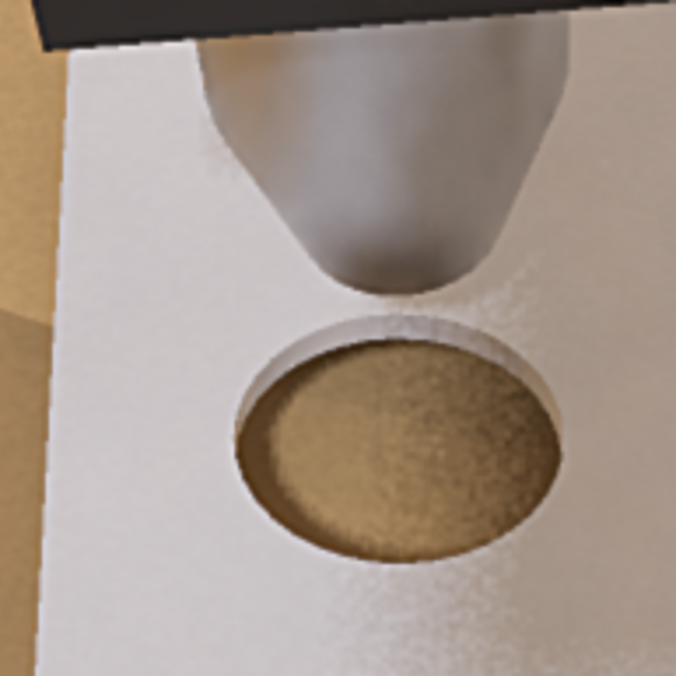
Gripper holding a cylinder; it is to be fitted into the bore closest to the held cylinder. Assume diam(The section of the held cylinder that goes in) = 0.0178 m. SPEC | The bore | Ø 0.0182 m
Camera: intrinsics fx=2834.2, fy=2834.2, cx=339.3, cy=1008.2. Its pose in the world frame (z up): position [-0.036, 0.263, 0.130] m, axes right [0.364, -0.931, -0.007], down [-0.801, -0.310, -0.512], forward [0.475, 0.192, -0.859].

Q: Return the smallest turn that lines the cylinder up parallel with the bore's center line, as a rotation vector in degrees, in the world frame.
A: [3, 6, 0]

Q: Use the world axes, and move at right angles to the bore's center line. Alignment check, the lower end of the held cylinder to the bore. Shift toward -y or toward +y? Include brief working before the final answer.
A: Move to the right ≈ 0.1 mm, along [0.34, -0.94, 0.00]
Move further from the camera ≈ -3.8 mm, along [0.94, 0.34, 0.00]
y: 0.1 × -0.94 + -3.8 × 0.34 = -1.4 mm
So: -y

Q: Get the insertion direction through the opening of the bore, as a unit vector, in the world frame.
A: [0.00, 0.00, -1.00]

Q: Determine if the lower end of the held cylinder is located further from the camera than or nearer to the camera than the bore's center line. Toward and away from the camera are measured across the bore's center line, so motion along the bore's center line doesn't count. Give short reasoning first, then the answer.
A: Bottom at (401,214), bore at (398,435)
Gap along the axis ≈ 12.6 mm
Pushed straight in, it lands at (398,384)
Its miss has a component of 51.0 px further from the camera
Scale that way ≈ 13.55 px/mm
Offset = 51.0 / 13.55 = 3.8 mm
So: further

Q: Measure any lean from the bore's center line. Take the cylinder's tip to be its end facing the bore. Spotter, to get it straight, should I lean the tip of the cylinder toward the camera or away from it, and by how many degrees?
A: Toward the camera, 5°

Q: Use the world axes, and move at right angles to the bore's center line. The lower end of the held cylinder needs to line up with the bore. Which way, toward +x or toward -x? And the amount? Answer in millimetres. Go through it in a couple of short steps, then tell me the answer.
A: Move to the right ≈ 0.1 mm, along [0.34, -0.94, 0.00]
Move further from the camera ≈ -3.8 mm, along [0.94, 0.34, 0.00]
x: 0.1 × 0.34 + -3.8 × 0.94 = -3.5 mm
So: -x, 3.5 mm

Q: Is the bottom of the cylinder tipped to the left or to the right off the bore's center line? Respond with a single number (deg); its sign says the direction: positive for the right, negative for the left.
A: 5

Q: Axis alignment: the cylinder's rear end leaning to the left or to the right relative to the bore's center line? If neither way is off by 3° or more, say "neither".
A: left

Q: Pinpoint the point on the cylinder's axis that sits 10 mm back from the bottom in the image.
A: (386,73)

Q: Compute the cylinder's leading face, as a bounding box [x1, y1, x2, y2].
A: [299, 134, 504, 296]

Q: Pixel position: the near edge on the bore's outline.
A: (396,563)

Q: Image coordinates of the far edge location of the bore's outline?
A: (400,314)

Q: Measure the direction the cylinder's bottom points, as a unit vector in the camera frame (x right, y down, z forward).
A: [0.09, 0.43, 0.90]

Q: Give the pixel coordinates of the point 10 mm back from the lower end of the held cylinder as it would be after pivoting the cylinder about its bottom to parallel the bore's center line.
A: (403,60)
